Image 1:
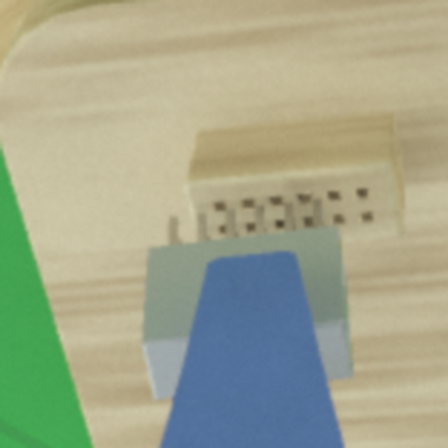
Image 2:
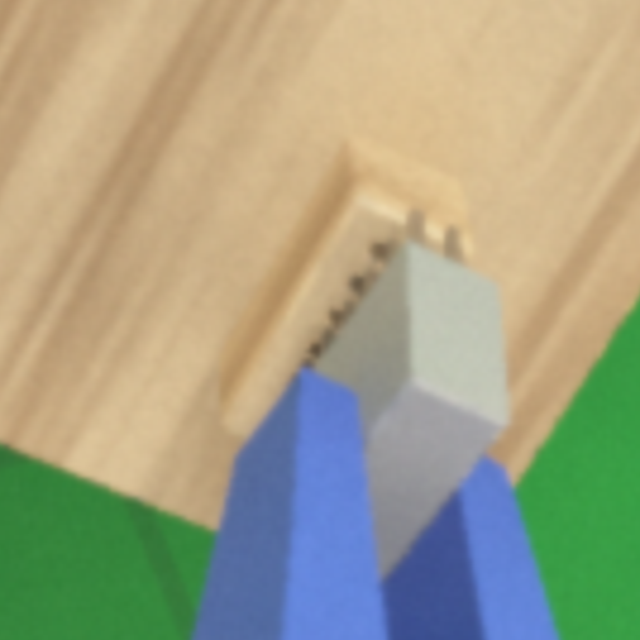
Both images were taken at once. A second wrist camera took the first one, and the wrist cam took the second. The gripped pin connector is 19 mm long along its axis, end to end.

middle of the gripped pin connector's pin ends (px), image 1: [247, 222]
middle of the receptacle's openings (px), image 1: [293, 212]
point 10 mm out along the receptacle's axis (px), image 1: [283, 282]
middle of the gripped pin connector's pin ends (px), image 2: [378, 298]
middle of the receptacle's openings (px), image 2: [346, 342]
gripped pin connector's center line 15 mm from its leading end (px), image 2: [381, 456]
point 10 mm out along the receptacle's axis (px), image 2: [355, 432]
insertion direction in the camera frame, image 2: [-0.03, -0.45, 0.89]
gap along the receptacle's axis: 1 mm
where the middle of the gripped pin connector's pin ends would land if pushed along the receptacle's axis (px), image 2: [377, 291]
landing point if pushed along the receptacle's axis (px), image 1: [248, 216]
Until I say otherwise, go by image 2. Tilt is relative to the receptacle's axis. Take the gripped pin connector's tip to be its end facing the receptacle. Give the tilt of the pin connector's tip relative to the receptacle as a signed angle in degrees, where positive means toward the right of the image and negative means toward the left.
+3°
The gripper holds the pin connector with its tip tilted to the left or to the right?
The tip is tilted to the right.
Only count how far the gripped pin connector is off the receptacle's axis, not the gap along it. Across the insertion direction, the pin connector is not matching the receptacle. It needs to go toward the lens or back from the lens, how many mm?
Back from the lens, 3 mm.
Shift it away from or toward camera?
Away
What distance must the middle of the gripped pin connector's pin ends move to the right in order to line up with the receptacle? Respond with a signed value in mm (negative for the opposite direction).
-2
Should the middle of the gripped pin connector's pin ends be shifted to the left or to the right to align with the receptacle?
left
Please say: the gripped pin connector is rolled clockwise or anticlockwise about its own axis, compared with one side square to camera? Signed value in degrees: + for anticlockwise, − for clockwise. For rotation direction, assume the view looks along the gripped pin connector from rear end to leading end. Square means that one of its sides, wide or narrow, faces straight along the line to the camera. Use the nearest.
-32
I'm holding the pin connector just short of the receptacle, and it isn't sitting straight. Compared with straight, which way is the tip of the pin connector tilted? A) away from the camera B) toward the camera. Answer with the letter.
B
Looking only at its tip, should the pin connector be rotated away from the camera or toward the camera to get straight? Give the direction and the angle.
Away from the camera, 5°
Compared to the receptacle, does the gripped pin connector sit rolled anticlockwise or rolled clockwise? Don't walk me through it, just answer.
clockwise
